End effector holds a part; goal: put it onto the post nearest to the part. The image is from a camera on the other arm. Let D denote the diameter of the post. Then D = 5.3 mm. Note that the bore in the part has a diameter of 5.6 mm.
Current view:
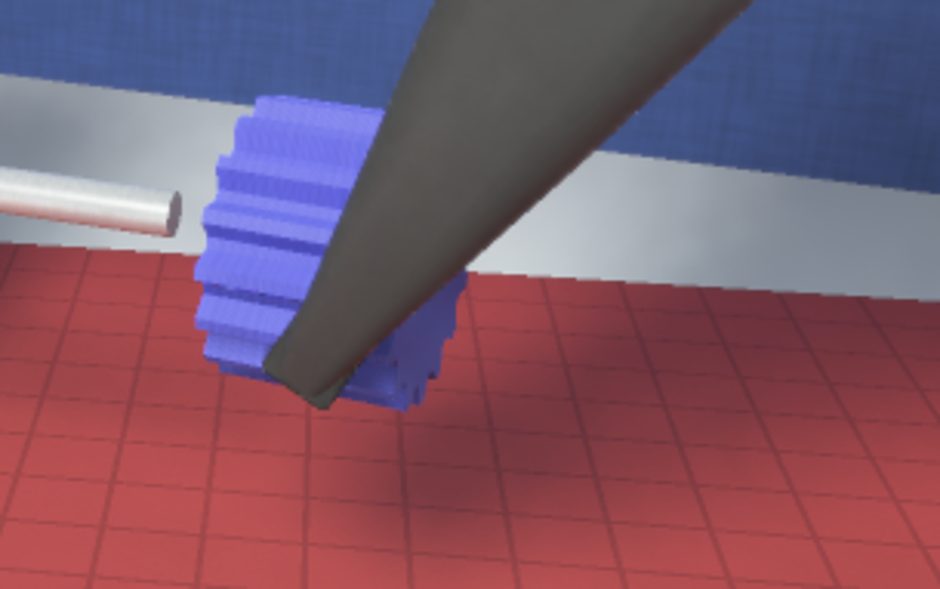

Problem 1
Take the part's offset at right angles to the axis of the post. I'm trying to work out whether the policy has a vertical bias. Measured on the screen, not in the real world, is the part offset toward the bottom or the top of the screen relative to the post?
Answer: Bottom
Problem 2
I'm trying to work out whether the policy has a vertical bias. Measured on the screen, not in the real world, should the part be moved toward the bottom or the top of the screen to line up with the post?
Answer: Top
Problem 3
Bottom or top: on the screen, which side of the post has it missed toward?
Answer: bottom
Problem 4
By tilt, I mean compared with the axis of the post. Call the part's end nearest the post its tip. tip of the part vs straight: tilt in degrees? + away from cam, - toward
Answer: +5°
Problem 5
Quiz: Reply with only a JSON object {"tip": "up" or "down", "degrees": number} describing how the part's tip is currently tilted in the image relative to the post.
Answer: {"tip": "up", "degrees": 2}
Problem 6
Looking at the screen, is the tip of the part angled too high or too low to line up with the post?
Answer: Too high
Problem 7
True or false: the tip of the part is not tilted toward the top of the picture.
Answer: False
